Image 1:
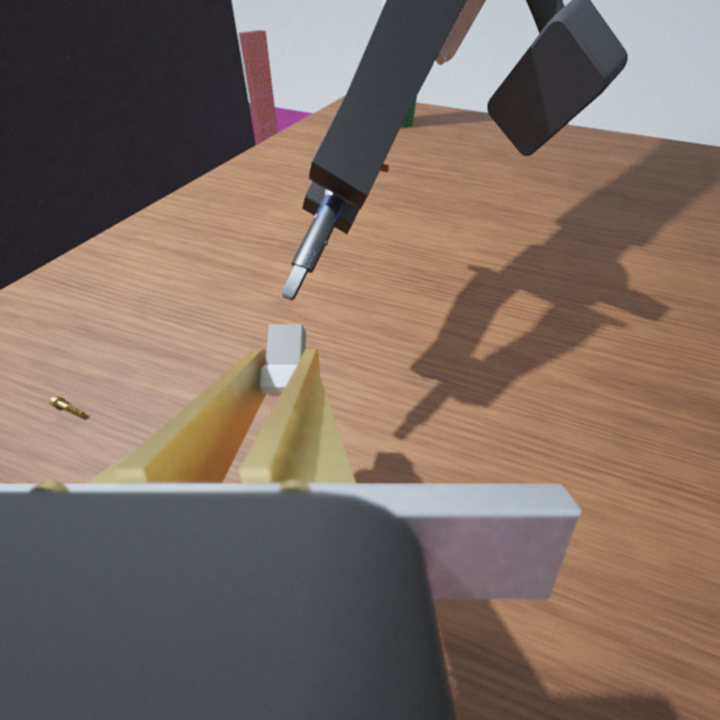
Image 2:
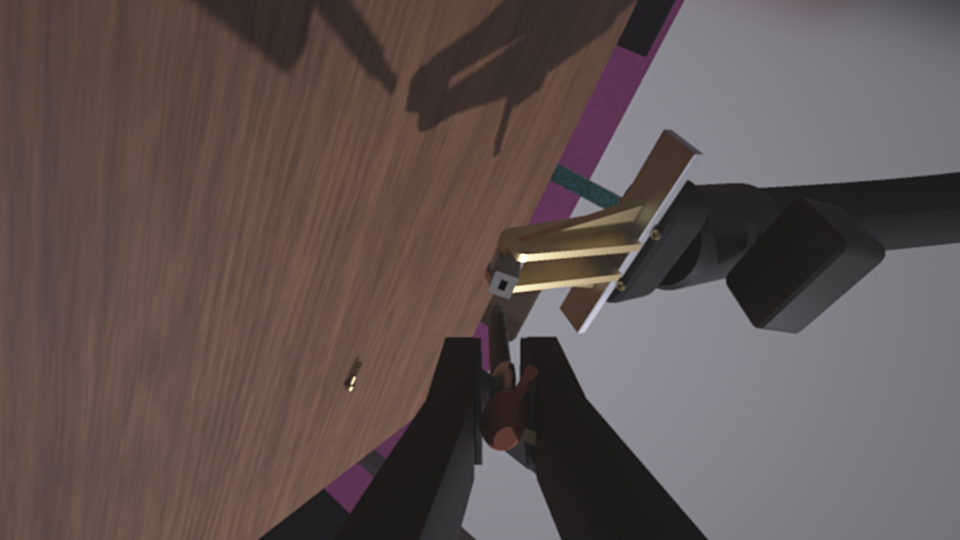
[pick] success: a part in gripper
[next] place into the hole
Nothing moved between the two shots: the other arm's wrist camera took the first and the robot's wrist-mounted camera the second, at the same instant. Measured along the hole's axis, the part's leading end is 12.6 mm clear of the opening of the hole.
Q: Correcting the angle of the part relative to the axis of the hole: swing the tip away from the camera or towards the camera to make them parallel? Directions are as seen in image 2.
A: Towards
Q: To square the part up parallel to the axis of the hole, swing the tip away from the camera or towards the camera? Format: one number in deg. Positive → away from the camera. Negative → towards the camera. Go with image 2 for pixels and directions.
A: -22.0
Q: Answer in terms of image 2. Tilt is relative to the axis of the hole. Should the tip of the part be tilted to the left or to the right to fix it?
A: The tip should be tilted to the right.
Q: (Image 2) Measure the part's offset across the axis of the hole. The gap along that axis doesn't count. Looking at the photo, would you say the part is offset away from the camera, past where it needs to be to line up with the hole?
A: Yes
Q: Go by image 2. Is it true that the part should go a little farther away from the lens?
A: No
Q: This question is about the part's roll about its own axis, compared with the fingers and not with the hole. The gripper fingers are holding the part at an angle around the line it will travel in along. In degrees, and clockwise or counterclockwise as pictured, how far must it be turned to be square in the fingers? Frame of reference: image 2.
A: 26.1 degrees, counterclockwise
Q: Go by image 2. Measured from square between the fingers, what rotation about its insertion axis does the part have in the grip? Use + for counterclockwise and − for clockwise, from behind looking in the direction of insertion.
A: -26.1°
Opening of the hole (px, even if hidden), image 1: (288, 329)
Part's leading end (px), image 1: (287, 298)
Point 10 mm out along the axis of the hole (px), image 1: (290, 304)
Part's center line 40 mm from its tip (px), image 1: (329, 211)
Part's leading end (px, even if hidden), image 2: (495, 309)
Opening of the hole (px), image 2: (502, 285)
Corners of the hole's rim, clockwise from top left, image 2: (501, 279), (508, 281), (504, 291), (497, 288)
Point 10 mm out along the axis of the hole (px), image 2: (499, 302)
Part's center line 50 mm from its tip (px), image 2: (501, 381)
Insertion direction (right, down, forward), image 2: [0.18, -0.62, 0.76]
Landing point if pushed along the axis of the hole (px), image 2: (500, 287)
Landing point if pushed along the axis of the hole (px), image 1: (285, 329)
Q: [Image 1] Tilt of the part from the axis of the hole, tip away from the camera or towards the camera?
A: Away
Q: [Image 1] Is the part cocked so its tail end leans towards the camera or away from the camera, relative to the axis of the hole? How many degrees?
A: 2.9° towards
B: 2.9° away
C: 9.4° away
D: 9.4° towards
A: D
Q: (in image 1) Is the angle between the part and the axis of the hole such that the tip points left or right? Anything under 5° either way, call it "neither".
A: Left
